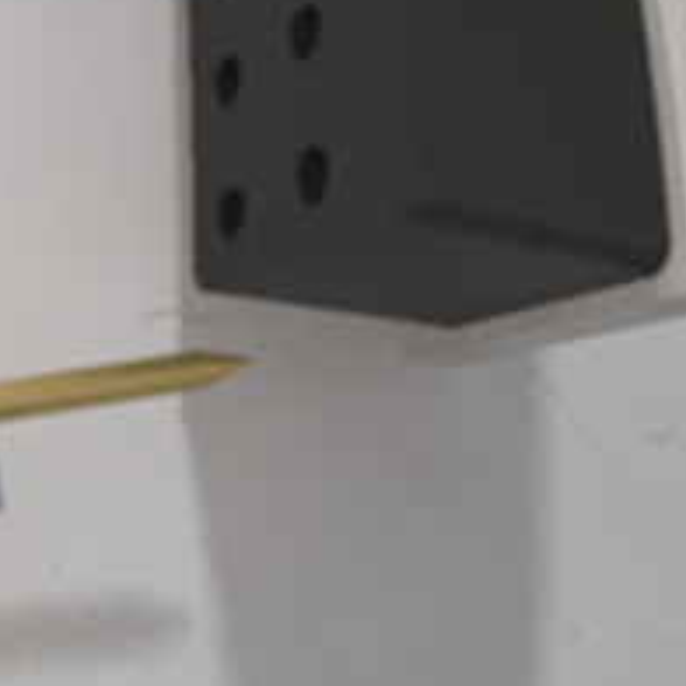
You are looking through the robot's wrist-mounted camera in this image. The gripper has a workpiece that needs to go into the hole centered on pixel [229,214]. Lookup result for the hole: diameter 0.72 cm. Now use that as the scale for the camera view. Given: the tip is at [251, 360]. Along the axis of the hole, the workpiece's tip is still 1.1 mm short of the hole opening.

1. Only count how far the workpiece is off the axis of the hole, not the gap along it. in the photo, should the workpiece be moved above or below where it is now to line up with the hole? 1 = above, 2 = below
1
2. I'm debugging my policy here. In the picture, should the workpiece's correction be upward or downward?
Upward
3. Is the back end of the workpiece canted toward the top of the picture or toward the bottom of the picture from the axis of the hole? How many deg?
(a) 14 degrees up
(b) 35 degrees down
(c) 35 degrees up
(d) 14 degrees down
d
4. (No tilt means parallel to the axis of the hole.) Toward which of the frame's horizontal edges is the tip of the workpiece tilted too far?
Toward the top edge
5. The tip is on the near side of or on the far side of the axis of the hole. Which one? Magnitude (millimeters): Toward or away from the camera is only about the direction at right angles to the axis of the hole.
near side, 12.2 mm
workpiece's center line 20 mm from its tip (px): [103, 385]
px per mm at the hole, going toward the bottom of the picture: 7.6
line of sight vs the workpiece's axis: 61 degrees
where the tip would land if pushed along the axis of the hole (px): [259, 361]
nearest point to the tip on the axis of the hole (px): [222, 213]
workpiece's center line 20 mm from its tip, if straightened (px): [107, 344]
